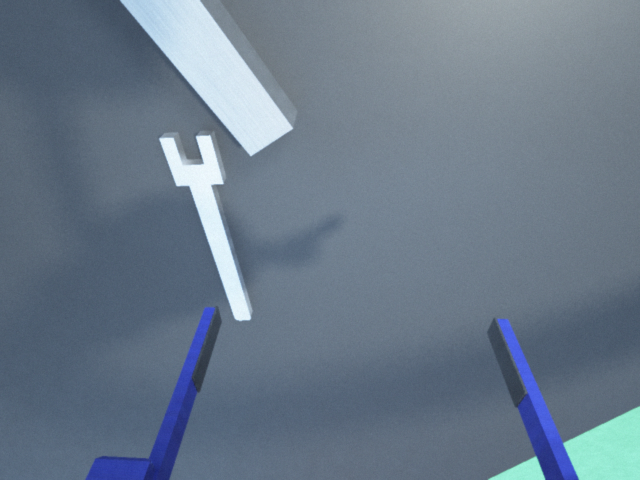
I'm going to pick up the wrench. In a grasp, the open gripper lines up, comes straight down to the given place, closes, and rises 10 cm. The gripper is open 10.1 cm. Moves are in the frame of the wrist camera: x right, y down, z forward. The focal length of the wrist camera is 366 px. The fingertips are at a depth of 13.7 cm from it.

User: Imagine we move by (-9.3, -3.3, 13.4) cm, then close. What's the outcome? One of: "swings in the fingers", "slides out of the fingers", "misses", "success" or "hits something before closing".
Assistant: success
